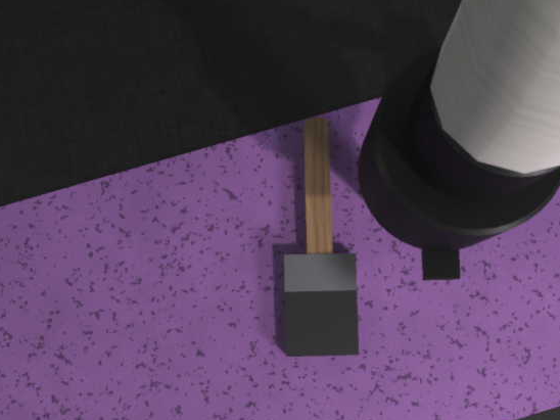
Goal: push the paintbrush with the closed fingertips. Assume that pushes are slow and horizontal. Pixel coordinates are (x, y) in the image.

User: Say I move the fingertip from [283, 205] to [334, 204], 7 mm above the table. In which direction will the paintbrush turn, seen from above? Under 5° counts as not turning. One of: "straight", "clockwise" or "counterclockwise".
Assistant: clockwise
